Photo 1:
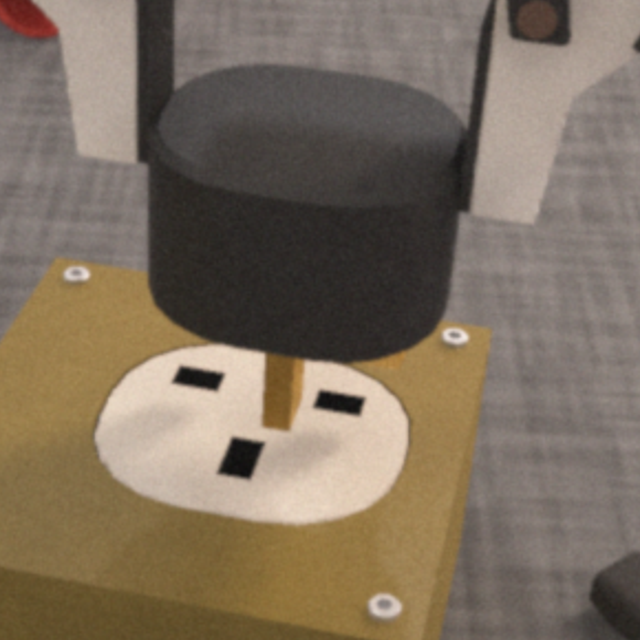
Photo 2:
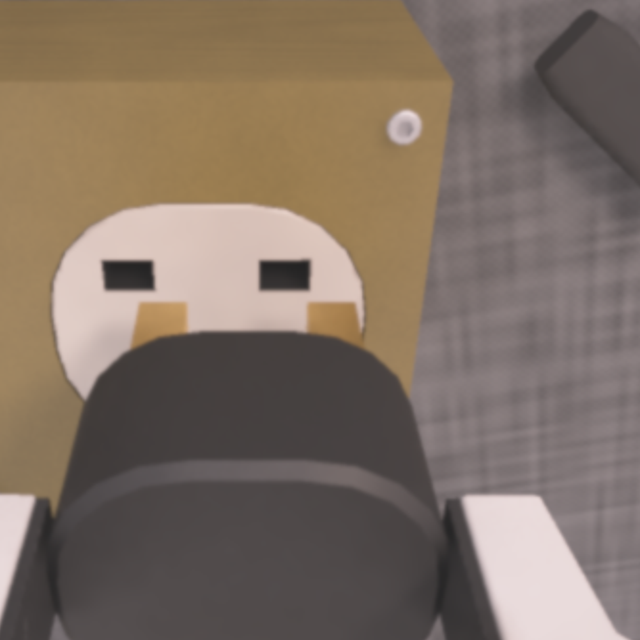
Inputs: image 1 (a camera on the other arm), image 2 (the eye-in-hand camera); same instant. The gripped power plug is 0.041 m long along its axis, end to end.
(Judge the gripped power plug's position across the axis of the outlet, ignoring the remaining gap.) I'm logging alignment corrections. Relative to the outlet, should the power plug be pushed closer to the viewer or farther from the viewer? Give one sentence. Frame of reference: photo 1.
It should be pushed farther from the viewer.
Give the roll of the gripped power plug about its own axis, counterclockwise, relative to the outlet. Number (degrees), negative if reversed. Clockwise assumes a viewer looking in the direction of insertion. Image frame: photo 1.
0
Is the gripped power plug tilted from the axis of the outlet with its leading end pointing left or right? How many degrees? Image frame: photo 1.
0°
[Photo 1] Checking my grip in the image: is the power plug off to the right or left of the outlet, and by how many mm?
Right, 5.5 mm
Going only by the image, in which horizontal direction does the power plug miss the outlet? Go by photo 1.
Rightward
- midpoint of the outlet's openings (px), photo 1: (253, 427)
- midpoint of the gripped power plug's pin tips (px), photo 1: (293, 384)
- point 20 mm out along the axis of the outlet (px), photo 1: (258, 314)
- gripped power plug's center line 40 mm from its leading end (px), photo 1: (309, 132)
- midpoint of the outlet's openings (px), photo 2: (208, 333)
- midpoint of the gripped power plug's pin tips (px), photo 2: (247, 372)
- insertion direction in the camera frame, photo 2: [0.01, -0.60, 0.80]
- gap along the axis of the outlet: 9.4 mm
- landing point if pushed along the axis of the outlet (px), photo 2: (247, 336)
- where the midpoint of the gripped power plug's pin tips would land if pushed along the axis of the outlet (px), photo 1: (290, 436)
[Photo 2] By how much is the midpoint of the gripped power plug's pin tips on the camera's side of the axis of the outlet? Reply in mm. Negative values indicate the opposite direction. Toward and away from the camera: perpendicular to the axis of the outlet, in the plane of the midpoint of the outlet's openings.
-0.4
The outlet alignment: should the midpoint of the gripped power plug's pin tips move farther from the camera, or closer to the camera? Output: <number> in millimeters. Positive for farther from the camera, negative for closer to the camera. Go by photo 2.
-0.4
